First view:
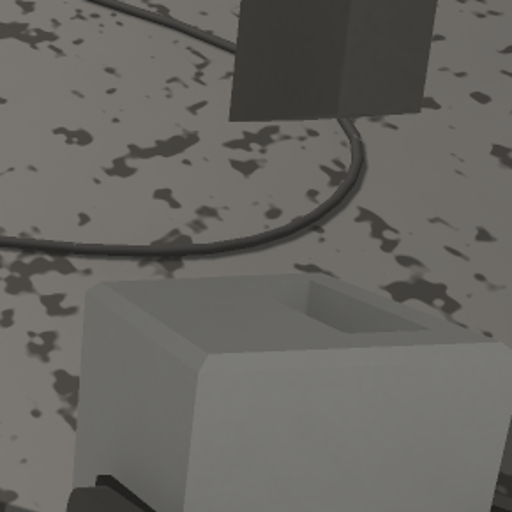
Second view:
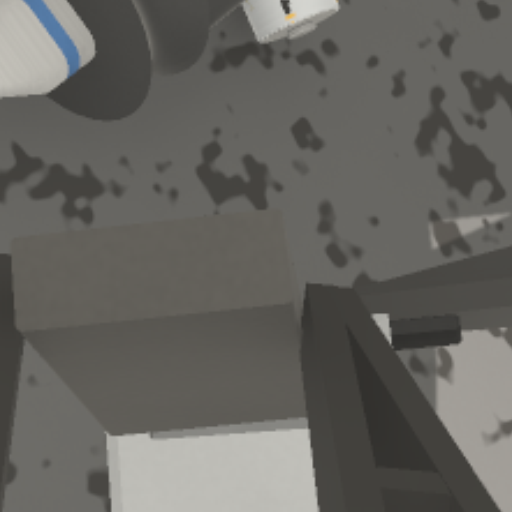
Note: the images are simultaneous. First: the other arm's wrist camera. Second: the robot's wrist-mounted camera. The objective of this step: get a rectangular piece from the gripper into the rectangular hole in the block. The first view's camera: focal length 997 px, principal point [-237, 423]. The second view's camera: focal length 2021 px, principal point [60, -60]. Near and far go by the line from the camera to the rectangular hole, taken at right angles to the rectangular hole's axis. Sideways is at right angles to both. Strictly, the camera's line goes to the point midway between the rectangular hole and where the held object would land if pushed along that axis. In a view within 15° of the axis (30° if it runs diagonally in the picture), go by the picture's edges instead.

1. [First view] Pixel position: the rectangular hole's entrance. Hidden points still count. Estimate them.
[325, 304]
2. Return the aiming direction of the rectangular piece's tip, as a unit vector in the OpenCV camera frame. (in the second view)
[0.16, 0.38, 0.91]
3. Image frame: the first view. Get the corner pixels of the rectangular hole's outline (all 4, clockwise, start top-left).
[238, 282], [309, 279], [433, 329], [345, 333]
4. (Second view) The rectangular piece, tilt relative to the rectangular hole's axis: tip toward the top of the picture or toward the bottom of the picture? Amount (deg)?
Down, 1°
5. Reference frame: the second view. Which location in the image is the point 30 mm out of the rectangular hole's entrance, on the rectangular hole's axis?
[250, 347]
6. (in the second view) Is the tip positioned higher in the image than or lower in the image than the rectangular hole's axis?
Lower
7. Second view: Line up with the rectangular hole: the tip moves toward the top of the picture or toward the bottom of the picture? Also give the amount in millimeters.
Up, 1.8 mm
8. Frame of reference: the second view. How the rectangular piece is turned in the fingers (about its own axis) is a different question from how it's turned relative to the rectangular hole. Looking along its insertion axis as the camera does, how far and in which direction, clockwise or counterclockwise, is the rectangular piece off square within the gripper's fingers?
It's 10° counterclockwise off square in the fingers.
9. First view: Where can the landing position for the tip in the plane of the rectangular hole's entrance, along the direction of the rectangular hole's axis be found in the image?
[290, 295]
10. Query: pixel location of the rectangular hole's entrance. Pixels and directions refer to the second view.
[245, 396]
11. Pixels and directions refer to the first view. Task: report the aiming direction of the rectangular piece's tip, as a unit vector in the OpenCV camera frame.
[0.02, 0.97, 0.26]
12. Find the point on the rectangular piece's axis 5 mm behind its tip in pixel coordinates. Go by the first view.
[321, 61]
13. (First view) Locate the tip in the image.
[314, 118]
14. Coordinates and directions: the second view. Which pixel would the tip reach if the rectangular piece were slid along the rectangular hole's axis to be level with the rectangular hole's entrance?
[210, 413]
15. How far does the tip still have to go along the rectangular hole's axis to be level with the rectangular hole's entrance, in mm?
17.0 mm
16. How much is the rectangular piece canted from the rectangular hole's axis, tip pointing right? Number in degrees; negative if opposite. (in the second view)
5
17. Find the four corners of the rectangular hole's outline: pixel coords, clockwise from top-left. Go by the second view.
[143, 368], [341, 353], [349, 425], [149, 440]
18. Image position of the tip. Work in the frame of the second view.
[209, 388]
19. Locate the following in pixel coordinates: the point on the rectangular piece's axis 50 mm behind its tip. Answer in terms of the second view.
[149, 271]
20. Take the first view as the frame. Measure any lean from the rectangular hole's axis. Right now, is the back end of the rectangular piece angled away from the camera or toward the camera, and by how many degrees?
Away from the camera, 5 degrees
